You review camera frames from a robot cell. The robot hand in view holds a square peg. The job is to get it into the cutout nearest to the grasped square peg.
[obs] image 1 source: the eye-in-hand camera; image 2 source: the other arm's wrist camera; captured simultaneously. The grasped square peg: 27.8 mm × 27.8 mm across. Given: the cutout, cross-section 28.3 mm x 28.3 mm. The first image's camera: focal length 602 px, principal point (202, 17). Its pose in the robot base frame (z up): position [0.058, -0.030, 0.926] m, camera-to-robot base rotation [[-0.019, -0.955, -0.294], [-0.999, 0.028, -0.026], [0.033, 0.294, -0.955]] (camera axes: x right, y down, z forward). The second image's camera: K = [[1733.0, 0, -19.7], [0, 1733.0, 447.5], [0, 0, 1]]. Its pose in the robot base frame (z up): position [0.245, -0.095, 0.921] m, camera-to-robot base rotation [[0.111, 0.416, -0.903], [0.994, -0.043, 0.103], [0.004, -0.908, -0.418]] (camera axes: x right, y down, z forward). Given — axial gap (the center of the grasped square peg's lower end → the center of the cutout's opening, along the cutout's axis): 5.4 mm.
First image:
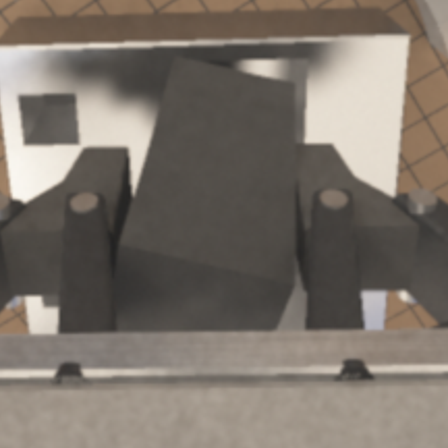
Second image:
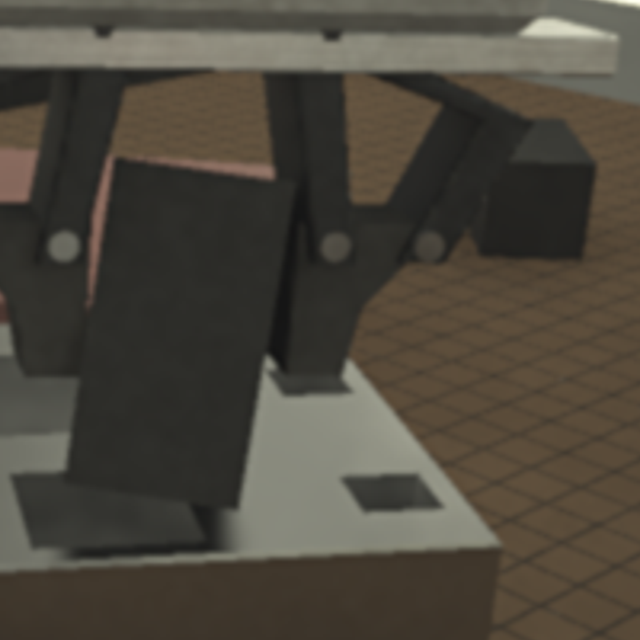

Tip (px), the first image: (223, 115)
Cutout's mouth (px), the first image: (249, 113)
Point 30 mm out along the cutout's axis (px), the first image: (265, 180)
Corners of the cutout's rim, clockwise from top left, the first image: (191, 62), (308, 58), (304, 162), (194, 165)
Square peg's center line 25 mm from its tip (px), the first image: (210, 195)
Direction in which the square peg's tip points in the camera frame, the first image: [0.13, -0.51, 0.85]
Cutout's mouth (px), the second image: (103, 505)
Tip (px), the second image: (148, 481)
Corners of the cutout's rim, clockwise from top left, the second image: (8, 473), (169, 466), (206, 541), (31, 549)
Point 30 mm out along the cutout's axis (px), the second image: (110, 337)
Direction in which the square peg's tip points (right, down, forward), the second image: [-0.14, 0.97, 0.17]
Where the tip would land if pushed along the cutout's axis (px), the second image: (147, 510)
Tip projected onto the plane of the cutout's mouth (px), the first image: (221, 105)
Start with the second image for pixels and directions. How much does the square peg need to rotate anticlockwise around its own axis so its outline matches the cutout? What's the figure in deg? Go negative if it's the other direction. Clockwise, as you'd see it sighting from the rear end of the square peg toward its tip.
+12
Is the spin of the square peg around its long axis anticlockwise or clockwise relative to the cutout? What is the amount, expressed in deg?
Clockwise, 12°
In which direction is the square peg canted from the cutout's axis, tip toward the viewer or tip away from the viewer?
Toward
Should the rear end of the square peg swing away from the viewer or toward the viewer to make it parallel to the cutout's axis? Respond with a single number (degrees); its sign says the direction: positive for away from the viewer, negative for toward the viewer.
-15
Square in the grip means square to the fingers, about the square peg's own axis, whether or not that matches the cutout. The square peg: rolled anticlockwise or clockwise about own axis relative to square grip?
Clockwise
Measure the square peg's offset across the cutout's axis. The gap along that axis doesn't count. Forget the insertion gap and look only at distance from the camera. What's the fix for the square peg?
Move it away from the camera.
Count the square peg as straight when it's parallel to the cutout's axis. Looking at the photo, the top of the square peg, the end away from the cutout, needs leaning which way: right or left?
left
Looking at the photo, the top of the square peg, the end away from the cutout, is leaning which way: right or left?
right
